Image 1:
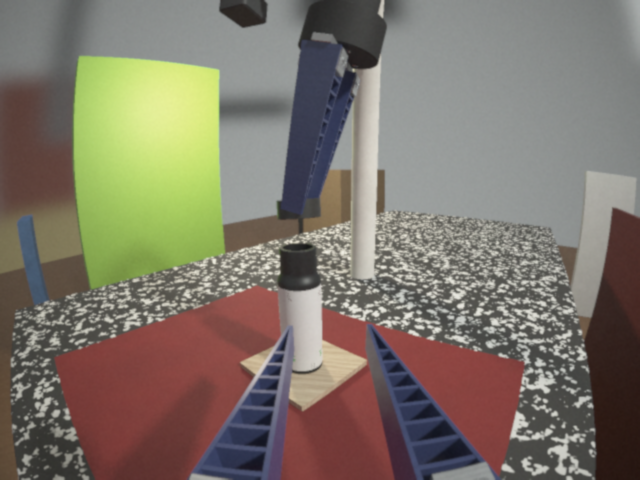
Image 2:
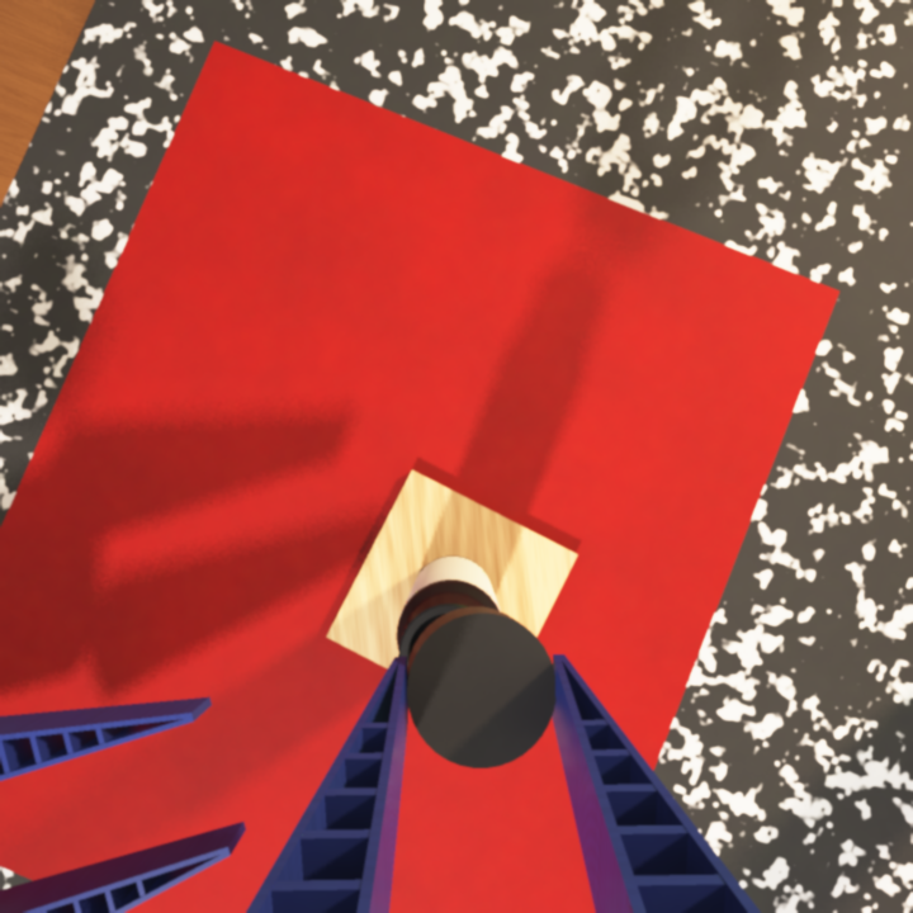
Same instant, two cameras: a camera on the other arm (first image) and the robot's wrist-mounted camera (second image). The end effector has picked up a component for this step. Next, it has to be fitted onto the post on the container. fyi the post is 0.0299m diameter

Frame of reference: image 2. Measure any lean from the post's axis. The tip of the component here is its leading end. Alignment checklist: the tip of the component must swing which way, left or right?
right
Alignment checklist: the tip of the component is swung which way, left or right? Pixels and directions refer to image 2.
left
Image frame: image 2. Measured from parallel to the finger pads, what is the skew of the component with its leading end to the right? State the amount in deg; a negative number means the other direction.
-4.7
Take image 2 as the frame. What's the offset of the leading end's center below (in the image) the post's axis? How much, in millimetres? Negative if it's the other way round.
0
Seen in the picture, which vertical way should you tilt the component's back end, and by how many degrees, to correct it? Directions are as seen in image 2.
Down, 3.8°
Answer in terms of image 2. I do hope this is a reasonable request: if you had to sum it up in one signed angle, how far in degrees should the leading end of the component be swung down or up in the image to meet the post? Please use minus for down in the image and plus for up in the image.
+3.8°
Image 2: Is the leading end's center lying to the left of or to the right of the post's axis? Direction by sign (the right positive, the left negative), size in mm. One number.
7
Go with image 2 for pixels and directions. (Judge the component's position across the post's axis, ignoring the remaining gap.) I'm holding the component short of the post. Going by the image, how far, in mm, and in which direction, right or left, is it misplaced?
7 mm, right
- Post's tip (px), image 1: (297, 246)
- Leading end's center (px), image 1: (299, 217)
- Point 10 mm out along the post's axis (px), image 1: (297, 234)
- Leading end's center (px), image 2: (475, 676)
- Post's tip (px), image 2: (450, 656)
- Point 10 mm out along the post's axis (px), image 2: (449, 665)
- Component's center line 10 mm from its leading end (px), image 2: (480, 685)
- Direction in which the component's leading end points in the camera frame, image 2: [-0.08, 0.11, 0.99]
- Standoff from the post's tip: 22 mm
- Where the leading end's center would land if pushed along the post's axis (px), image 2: (473, 655)
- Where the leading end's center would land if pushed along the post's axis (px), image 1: (300, 244)
